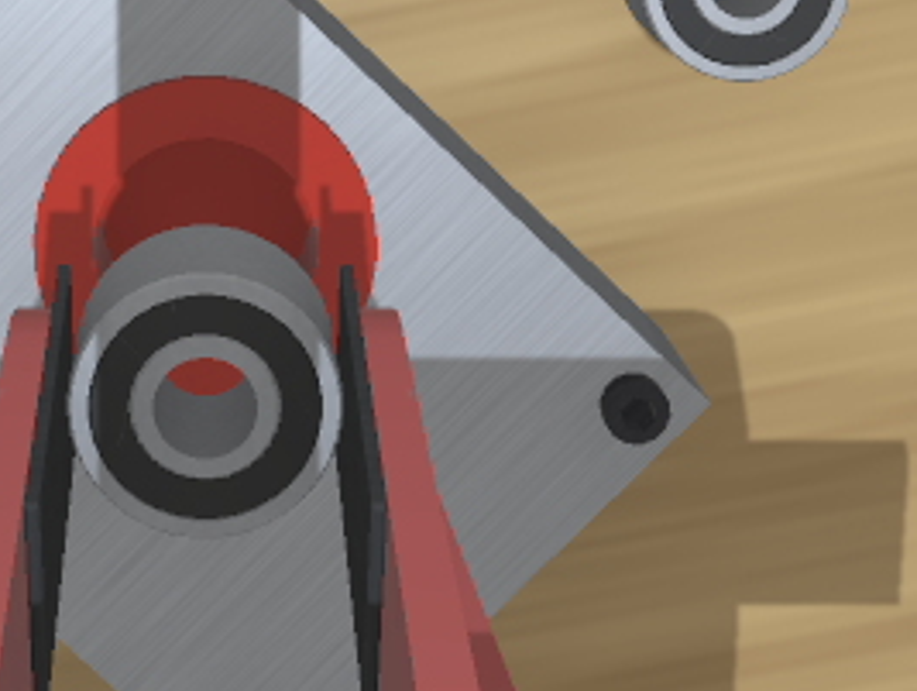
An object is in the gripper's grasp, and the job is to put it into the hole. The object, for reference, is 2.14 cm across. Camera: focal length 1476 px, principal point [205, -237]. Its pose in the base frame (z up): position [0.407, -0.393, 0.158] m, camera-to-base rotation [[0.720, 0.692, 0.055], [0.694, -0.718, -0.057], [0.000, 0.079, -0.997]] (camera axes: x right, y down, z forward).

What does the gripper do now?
It's lined up and straight, so guide it straight in.

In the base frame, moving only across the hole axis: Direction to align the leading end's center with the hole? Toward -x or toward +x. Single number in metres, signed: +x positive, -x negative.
0.000

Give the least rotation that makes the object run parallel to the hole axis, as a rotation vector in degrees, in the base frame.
[0, 0, 0]

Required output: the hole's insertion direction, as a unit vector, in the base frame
[0.00, 0.00, -1.00]
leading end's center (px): [205, 349]
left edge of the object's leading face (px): [77, 349]
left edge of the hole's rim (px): [93, 247]
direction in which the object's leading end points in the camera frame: [0.00, -0.08, 1.00]
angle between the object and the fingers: 15°
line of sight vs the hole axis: 23°
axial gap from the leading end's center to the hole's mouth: 0.021 m
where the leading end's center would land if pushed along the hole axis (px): [205, 247]
